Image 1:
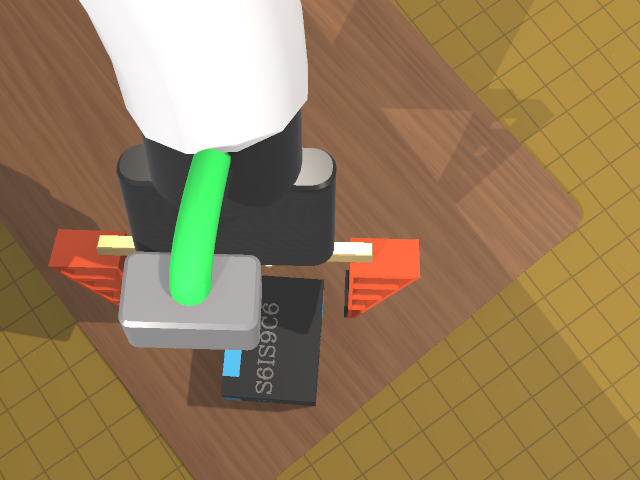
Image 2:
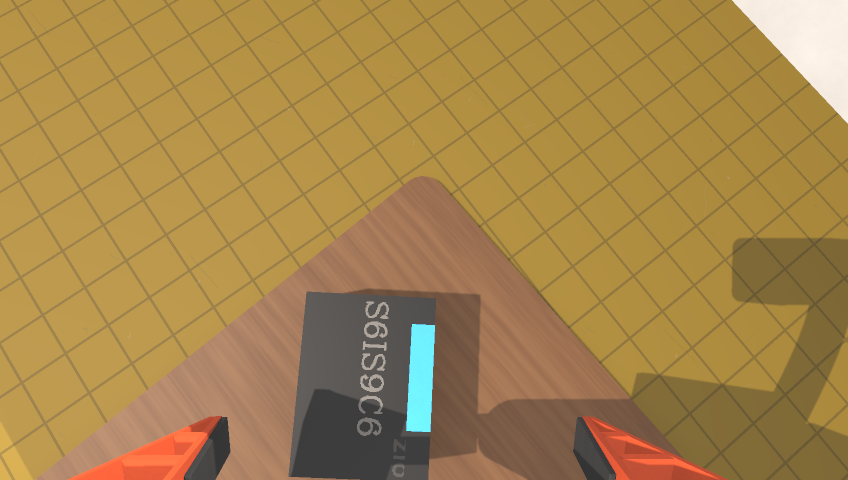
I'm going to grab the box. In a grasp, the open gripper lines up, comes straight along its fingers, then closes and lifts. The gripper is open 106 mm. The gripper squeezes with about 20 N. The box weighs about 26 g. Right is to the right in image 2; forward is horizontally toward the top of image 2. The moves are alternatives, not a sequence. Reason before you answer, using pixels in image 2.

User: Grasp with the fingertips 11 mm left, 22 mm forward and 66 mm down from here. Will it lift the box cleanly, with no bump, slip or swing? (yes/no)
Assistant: Open fingertips: (263, 350) and (496, 351)
Their height above the table: -5 mm
Way in: a finger hits the table at (506, 372).
Answer: no

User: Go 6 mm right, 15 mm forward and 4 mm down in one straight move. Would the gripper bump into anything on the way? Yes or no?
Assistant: Path of the gripper's tip: (404, 434) to (424, 381)
Height above the table: 62 mm to 58 mm
Nothing is in the way.
Answer: No

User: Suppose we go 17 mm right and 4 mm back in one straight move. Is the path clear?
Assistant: Path of the gripper's tip: (404, 434) to (458, 447)
Height above the table: 62 mm to 62 mm
Nothing is in the way.
Answer: Yes.
